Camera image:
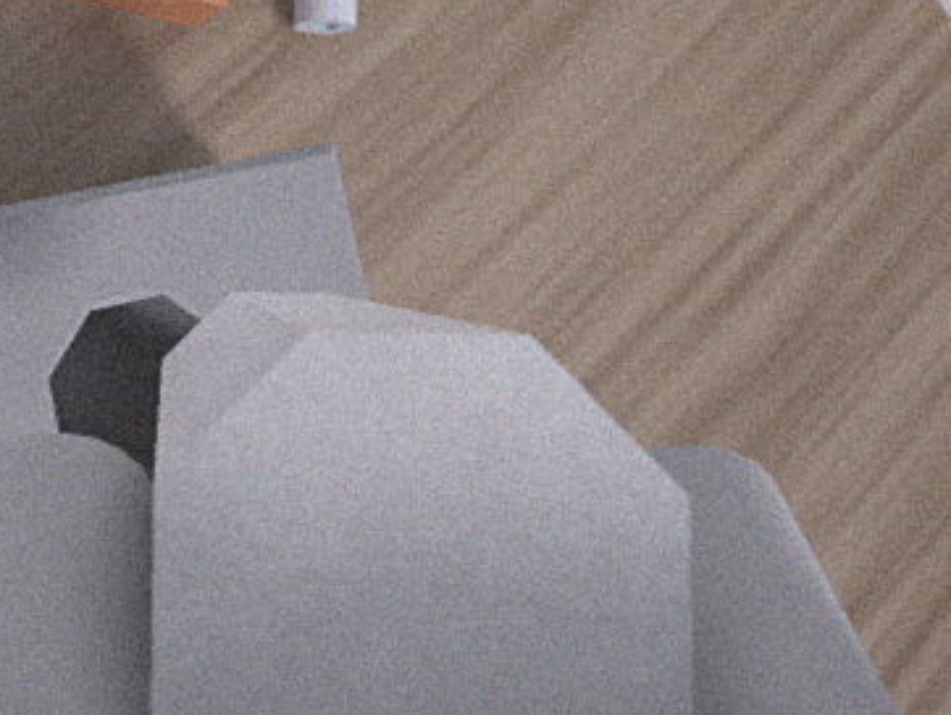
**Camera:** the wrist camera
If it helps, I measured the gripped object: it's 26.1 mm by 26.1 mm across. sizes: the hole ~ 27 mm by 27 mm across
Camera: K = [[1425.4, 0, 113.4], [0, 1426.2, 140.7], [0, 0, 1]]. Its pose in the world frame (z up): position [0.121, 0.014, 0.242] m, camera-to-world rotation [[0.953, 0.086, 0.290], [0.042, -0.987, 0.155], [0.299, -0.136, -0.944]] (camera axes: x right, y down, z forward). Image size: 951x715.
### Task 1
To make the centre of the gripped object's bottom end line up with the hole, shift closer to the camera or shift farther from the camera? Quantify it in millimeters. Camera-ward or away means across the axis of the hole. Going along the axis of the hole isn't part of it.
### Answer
Closer, 0.3 mm
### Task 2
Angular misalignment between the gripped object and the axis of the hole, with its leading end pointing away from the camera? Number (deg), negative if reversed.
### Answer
19
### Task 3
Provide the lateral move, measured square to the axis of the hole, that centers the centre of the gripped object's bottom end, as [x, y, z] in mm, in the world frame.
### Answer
[-0.3, 0.0, 0.0]
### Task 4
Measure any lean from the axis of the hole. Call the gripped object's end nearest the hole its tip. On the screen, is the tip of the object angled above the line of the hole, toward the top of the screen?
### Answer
Yes
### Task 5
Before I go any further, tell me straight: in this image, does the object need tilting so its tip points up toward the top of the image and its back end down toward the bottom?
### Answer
No
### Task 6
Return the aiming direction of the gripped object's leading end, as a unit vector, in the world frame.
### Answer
[0.33, 0.07, -0.94]
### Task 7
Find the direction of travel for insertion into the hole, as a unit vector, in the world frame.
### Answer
[0.00, 0.00, -1.00]
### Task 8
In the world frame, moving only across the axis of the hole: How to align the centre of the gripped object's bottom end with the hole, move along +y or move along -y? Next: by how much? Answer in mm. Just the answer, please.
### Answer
0.0 mm
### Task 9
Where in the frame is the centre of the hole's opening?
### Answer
(148, 396)
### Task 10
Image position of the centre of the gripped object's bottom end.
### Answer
(279, 410)
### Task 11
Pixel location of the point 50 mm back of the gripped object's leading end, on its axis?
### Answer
(330, 479)
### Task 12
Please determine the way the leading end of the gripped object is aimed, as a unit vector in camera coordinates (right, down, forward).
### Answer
[0.04, 0.08, 1.00]
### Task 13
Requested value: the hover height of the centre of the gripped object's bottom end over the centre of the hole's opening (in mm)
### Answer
44.2 mm
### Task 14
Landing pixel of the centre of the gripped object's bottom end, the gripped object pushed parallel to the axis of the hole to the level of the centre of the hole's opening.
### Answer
(150, 397)
